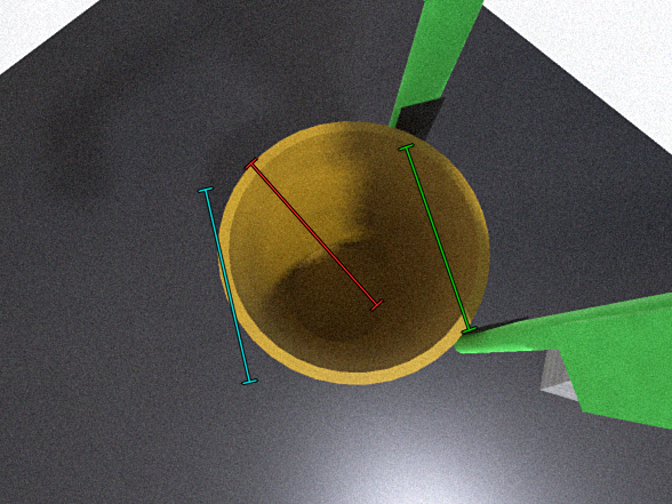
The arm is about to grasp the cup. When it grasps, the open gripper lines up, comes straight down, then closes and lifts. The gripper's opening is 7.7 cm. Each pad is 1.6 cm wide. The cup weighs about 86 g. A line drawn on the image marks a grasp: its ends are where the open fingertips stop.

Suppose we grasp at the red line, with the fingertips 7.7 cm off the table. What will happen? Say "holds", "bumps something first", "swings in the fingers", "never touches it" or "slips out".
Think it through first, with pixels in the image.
Open fingertips: (250, 163) and (377, 305)
Way in: clear.
The fingers overlap it by 3.1 cm from their tips.
Width at the pads: 0.4 cm
Once gripped, the pads press on it head-on.
Weight: about 86 g
Center of mass: (344, 276), 4.0 cm horizontally from the middle of where it's gripped
The pads can hold that.
Answer: holds
